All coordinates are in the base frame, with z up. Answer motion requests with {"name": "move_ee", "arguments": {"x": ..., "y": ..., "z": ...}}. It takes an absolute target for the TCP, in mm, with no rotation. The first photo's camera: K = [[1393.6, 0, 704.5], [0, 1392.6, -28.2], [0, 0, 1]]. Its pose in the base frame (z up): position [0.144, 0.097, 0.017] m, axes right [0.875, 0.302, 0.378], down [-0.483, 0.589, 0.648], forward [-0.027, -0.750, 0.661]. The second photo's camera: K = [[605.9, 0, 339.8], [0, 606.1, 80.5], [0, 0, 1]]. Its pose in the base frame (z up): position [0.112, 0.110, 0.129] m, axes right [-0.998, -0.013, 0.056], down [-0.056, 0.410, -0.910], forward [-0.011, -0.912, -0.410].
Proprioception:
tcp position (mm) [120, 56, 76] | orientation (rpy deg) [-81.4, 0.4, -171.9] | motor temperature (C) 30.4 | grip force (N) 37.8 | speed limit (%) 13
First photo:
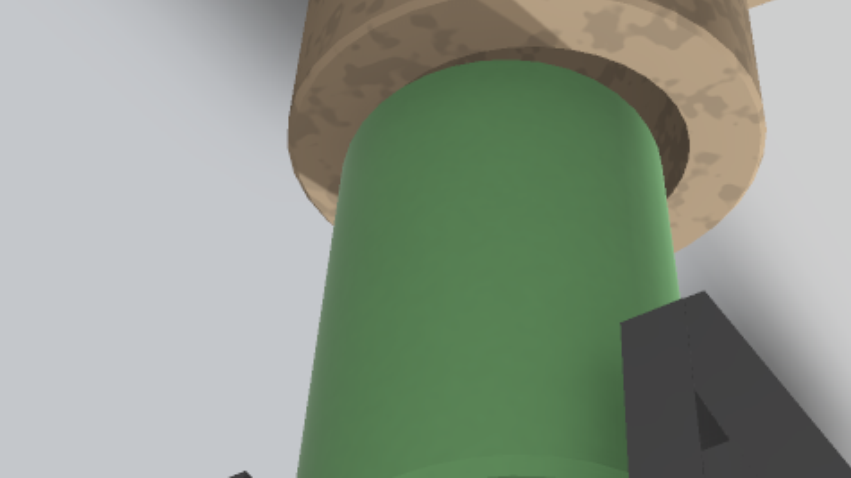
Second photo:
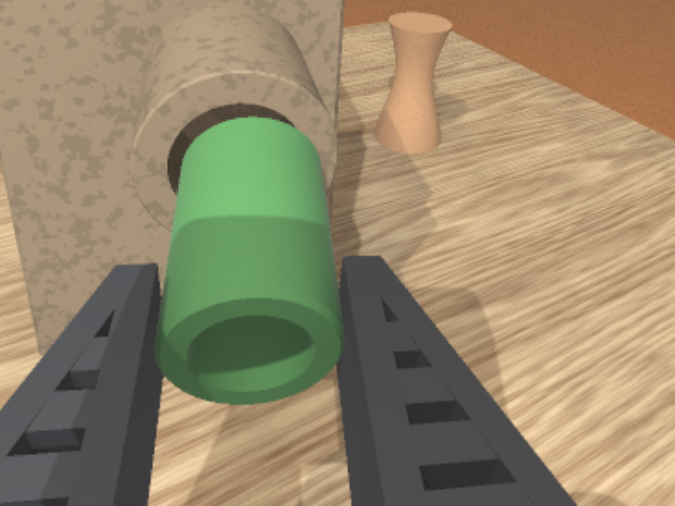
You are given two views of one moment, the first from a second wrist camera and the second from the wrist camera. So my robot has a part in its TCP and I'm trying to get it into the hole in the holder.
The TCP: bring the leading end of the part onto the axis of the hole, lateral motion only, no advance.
{"name": "move_ee", "arguments": {"x": 122, "y": 56, "z": 76}}
